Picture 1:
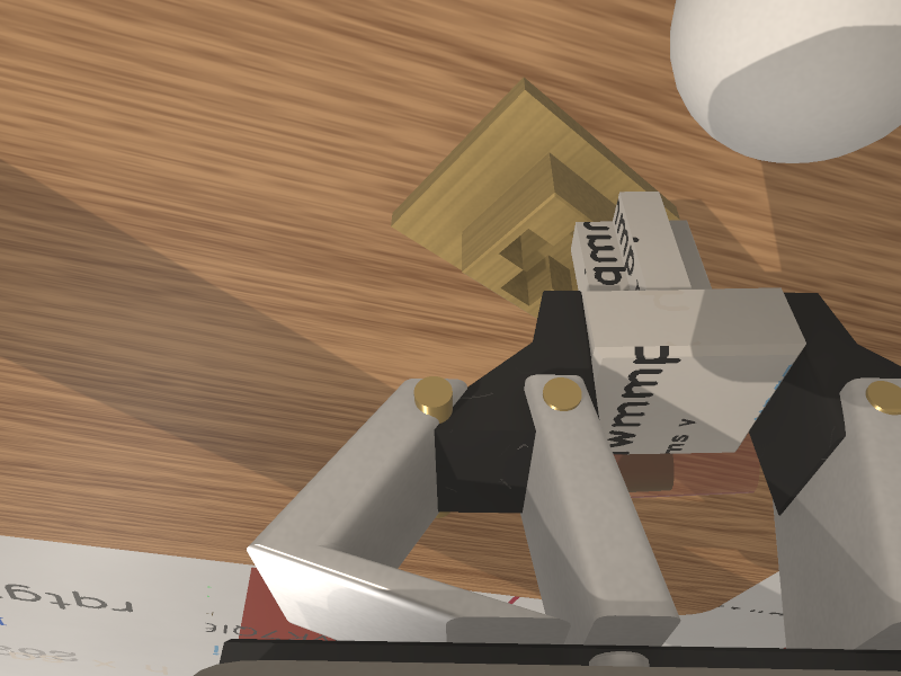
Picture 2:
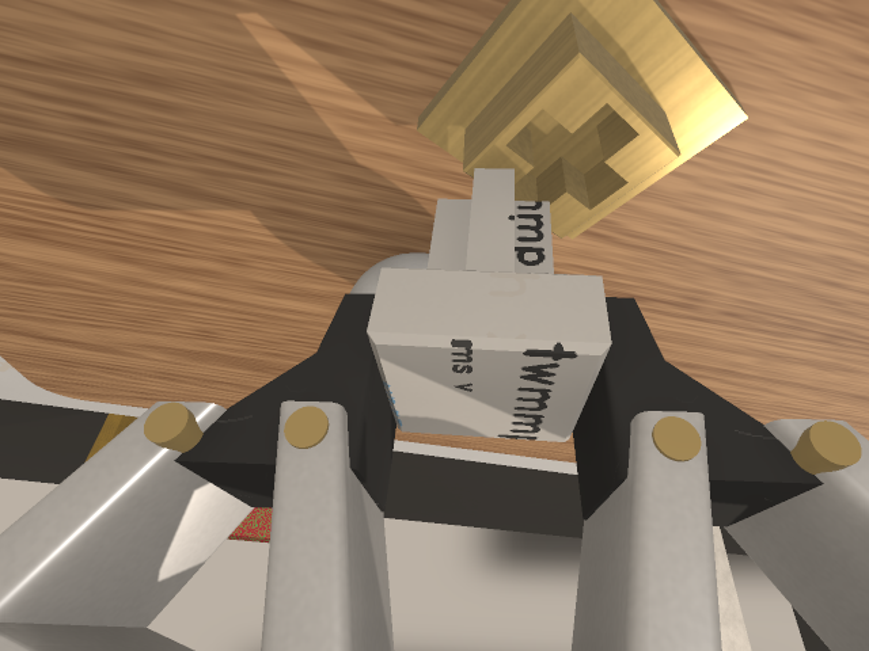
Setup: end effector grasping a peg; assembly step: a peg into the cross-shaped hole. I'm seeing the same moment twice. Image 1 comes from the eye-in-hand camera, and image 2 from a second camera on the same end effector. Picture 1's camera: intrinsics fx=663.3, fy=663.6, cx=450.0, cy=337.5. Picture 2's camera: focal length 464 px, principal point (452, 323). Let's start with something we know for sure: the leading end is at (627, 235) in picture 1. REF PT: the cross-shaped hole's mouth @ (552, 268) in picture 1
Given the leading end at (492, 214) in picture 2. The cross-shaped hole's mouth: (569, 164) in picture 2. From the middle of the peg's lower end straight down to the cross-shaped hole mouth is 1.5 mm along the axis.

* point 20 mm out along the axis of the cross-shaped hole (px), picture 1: (562, 348)
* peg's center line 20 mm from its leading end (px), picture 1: (650, 320)
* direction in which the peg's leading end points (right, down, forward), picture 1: [-0.02, -0.77, 0.63]
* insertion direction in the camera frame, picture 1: [0.02, -0.76, 0.65]
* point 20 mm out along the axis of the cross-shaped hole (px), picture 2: (582, 255)
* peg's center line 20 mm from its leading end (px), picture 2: (488, 301)
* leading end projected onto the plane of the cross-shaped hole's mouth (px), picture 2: (492, 209)
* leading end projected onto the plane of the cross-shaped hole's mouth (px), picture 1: (626, 229)
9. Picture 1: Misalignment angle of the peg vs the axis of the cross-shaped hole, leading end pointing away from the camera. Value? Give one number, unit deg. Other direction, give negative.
-2
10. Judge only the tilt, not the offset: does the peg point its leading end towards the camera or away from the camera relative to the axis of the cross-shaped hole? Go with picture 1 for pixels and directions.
towards
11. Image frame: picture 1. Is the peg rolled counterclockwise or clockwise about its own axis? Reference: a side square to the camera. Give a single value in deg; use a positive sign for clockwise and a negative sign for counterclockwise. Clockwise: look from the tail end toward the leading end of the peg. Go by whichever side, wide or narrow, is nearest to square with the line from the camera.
22
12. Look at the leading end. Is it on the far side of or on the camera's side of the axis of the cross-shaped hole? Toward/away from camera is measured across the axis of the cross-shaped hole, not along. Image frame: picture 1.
camera's side
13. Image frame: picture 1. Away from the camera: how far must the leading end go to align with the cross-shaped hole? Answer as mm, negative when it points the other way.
5.9
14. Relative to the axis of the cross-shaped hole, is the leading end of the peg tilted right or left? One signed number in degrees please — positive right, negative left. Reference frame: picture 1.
-2
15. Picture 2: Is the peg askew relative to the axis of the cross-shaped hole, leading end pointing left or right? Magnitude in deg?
2° right
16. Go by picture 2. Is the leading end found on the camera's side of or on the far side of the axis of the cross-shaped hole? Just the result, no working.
far side
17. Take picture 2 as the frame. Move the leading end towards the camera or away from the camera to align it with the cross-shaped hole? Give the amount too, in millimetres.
7.6 mm towards
